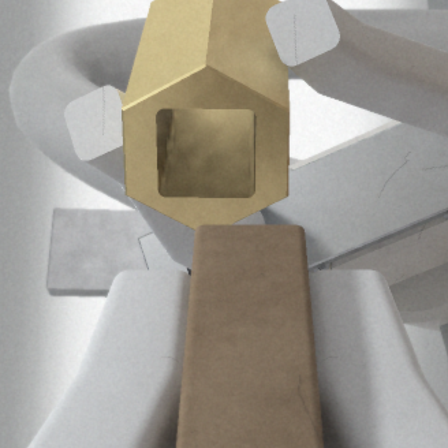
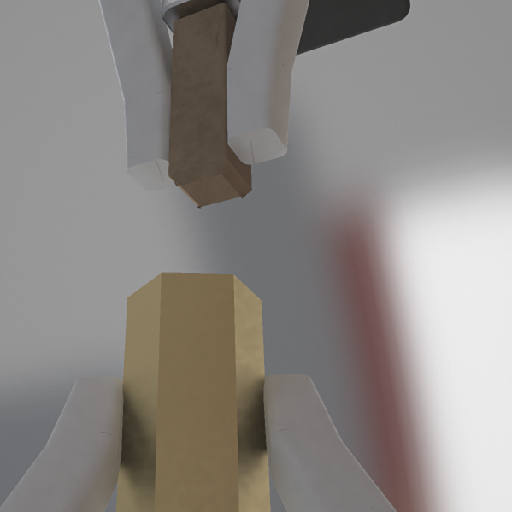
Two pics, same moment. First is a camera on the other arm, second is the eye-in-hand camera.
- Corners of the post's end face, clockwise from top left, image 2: (174, 184), (223, 170), (246, 197), (198, 209)
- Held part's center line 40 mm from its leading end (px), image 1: (216, 47)
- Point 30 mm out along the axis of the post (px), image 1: (249, 152)
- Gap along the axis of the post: 19 mm
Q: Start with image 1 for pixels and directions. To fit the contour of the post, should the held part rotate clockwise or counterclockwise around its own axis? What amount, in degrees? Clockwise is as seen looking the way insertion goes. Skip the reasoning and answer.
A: 0 degrees
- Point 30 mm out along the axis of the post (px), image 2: (210, 336)
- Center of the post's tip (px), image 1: (249, 263)
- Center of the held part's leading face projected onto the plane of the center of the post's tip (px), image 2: (195, 209)
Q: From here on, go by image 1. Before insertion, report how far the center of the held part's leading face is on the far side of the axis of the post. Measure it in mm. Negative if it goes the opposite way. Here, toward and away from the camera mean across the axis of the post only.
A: -5
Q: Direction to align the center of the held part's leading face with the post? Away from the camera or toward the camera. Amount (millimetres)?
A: Away, 5 mm
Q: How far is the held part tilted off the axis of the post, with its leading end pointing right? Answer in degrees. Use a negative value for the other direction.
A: 0
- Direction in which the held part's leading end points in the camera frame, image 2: [0.00, -0.89, 0.46]
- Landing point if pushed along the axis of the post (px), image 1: (200, 226)
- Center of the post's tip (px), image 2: (210, 191)
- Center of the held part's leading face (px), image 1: (206, 154)
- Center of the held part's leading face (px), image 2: (194, 297)
